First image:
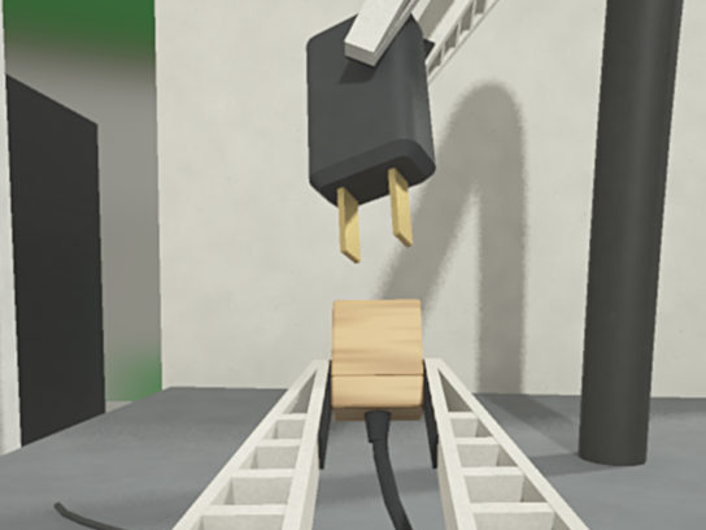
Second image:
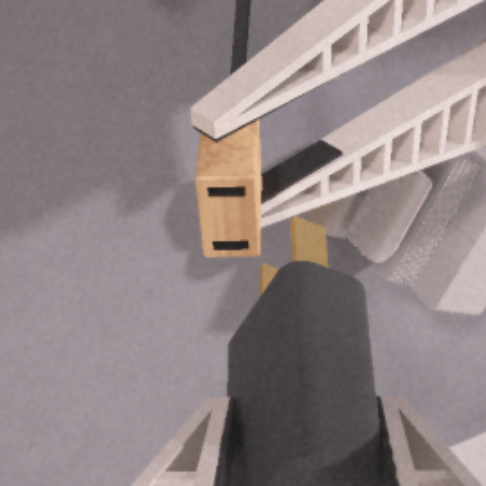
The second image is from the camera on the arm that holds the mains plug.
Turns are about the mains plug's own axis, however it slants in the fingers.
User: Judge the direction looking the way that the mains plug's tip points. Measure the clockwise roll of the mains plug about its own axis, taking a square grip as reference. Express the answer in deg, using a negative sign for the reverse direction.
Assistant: 28

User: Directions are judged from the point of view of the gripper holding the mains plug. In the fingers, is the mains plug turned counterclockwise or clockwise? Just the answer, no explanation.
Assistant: clockwise

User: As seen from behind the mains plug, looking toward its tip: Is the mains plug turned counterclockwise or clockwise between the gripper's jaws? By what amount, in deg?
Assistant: clockwise, 28°

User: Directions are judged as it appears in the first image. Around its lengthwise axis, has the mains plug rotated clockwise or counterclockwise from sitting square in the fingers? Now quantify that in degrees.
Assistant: counterclockwise, 28°
